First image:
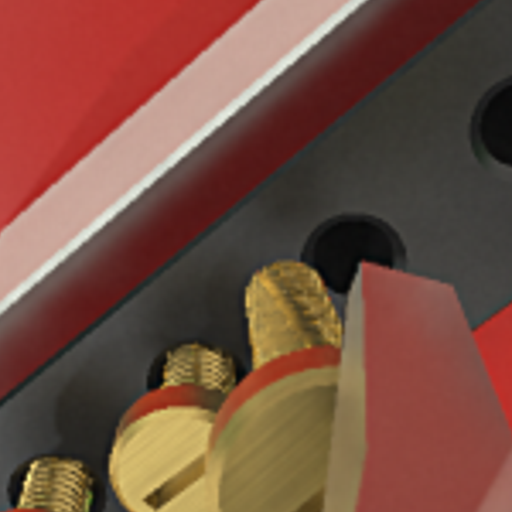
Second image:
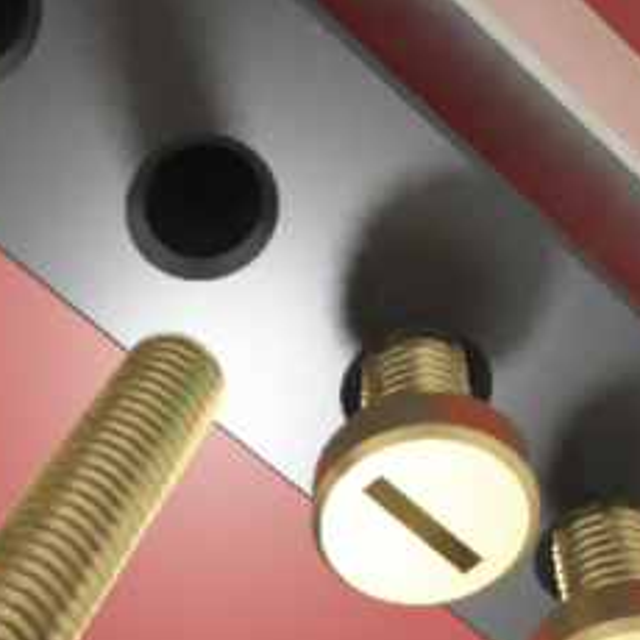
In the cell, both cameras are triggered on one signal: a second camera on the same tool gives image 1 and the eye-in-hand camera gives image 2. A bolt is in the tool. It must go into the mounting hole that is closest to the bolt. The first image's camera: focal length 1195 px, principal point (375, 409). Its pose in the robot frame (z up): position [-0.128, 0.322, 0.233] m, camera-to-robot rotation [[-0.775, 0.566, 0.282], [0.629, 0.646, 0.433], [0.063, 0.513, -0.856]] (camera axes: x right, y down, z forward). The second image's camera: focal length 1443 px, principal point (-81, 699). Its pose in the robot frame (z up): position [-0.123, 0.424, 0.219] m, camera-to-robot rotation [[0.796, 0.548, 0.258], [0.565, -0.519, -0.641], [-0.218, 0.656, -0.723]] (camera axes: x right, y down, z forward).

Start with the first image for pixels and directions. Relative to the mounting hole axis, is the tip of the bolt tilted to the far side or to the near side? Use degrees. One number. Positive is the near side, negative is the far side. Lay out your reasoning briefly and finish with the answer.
If it were straight, the bolt would be seen about 26° from end-on
It's seen about 14° from end-on
Its tail end leans 26 - 14 = 12° to the near side, so its tip points to the far side
Answer: -12
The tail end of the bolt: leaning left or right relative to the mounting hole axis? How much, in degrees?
4° right
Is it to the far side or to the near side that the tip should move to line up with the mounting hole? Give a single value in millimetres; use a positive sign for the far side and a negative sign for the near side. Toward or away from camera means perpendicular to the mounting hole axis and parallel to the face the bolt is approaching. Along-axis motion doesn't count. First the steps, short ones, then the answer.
The first image: tip at (286, 299), mounting hole at (353, 263)
The second image: tip at (173, 380), mounting hole at (201, 209)
Let g be the gap along the axis, d the offset away from the first image's camera, and s the offset to the right in the first image
s ≈ -8.8 mm
In the first image it looks 3.4 mm out along the axis: 0.41 g + 0.91 d + 0.06 s = 3.4
In the second image it looks 14.6 mm out along the axis: 0.39 g - 0.31 d - 0.86 s = 14.6
Solving: g = 15.8 mm, d = -2.8 mm
Answer: 2.8
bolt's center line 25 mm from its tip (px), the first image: (301, 355)
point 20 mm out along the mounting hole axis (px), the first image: (361, 331)
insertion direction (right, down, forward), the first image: [-0.06, -0.51, 0.86]
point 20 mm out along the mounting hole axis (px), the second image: (182, 307)
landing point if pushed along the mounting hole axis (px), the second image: (188, 300)
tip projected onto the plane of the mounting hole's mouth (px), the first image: (286, 247)
